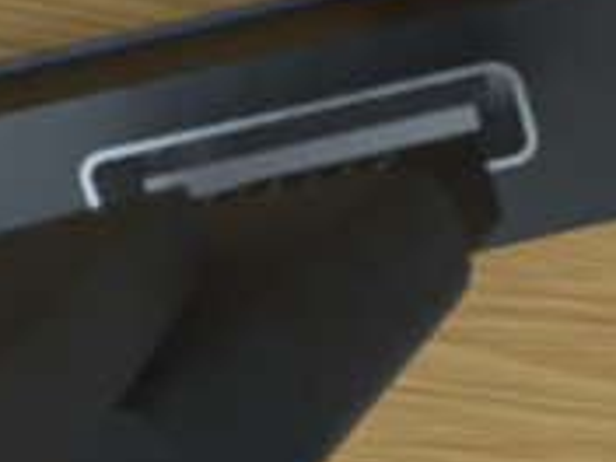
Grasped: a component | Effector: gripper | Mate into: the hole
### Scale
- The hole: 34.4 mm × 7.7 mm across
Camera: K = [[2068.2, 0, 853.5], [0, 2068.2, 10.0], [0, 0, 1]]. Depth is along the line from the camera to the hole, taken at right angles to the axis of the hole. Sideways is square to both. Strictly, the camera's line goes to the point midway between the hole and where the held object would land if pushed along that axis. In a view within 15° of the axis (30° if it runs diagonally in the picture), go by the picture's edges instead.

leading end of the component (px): [285, 222]

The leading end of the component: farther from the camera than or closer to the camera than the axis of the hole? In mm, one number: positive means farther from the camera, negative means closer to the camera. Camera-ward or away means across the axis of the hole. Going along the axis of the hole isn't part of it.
-0.1
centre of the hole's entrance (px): [310, 158]
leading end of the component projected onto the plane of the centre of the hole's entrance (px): [311, 157]

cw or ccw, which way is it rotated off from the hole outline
ccw

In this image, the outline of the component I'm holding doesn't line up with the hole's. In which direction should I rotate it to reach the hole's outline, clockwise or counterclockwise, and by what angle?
Clockwise, 3°.

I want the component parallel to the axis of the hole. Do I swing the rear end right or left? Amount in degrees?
14 degrees right
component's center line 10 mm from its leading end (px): [226, 274]
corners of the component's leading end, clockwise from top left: [71, 221], [480, 135], [507, 223], [101, 305]
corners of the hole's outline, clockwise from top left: [83, 163], [508, 65], [533, 152], [115, 249]
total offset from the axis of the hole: 0.1 mm
